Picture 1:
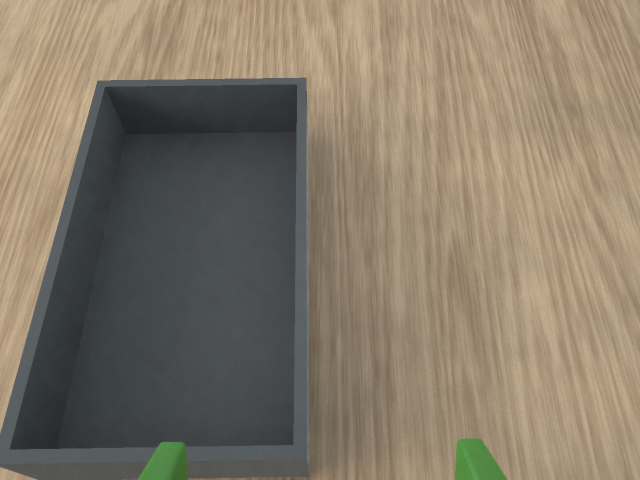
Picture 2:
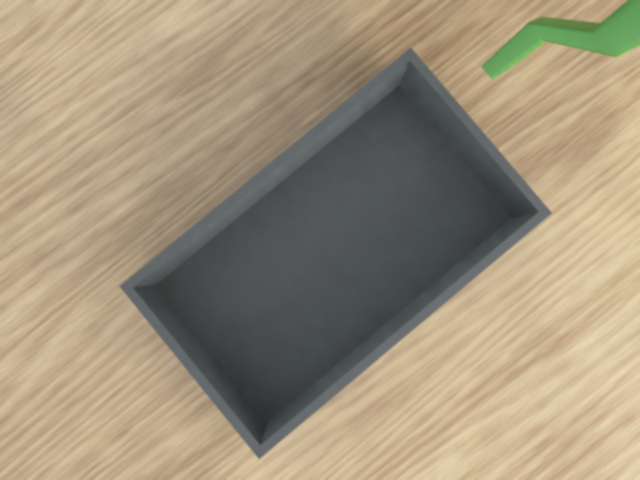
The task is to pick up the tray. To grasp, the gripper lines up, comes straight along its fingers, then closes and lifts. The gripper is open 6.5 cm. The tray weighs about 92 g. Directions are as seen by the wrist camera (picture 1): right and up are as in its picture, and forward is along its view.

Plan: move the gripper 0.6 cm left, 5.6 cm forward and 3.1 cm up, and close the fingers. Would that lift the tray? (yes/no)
yes

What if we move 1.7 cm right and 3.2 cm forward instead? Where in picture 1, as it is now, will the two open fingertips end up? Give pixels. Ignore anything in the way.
(270, 435) and (486, 432)
